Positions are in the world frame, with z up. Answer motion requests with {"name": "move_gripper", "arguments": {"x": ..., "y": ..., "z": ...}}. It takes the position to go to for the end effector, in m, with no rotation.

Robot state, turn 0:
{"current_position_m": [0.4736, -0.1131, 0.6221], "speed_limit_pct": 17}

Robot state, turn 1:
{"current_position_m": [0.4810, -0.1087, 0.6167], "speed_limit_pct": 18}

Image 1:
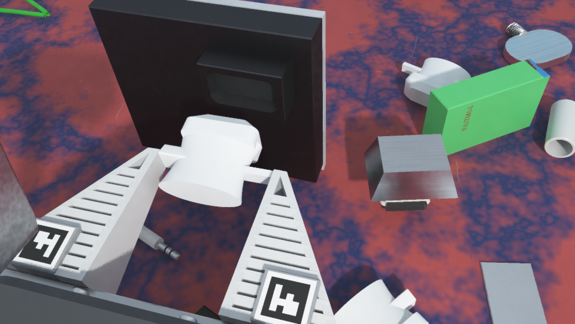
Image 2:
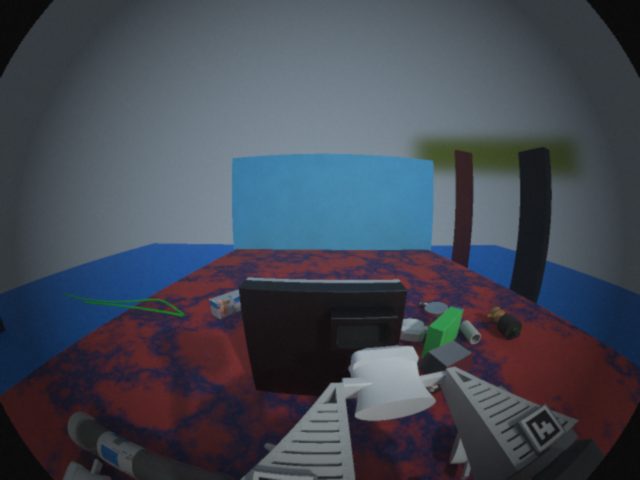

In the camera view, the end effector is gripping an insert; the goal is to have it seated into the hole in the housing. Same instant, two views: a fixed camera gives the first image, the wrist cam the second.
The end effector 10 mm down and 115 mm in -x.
{"name": "move_gripper", "arguments": {"x": 0.3660, "y": -0.1087, "z": 0.6067}}
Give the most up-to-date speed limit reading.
18%
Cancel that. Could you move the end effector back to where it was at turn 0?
{"name": "move_gripper", "arguments": {"x": 0.4736, "y": -0.1131, "z": 0.6221}}
